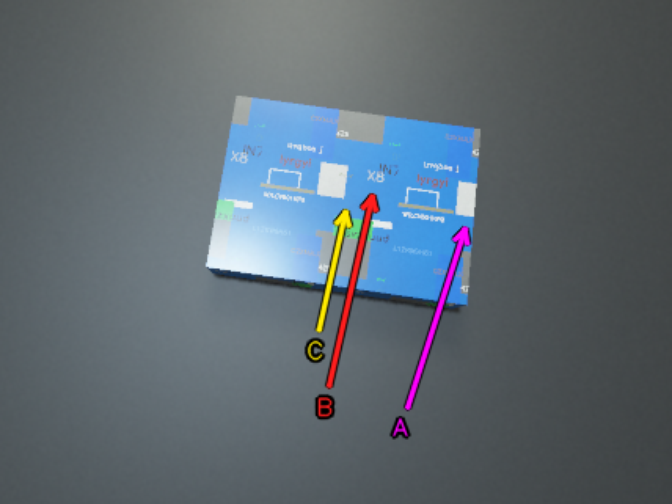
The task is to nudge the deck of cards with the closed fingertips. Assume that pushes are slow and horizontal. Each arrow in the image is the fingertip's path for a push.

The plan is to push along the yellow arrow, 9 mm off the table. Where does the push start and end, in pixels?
From [319, 329] to [345, 212]

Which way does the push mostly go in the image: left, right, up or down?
up

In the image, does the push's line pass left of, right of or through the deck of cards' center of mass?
Through it

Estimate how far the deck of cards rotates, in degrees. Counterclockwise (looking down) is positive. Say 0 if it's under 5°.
0
